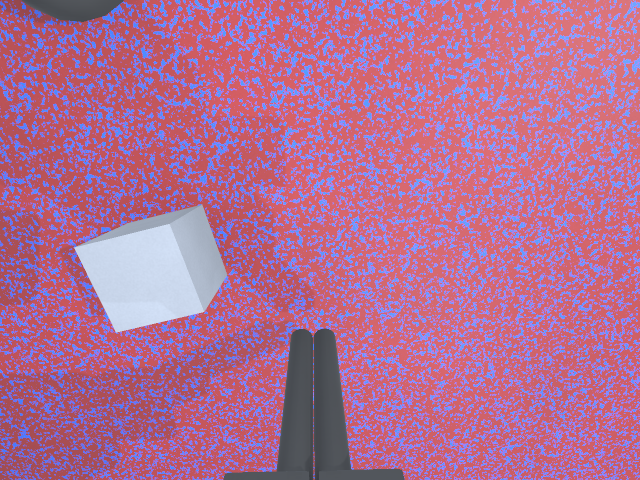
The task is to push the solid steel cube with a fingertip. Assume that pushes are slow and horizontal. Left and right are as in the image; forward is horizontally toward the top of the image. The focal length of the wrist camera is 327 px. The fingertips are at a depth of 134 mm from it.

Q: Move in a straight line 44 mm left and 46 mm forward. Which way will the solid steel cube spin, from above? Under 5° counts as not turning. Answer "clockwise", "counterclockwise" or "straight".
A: counterclockwise
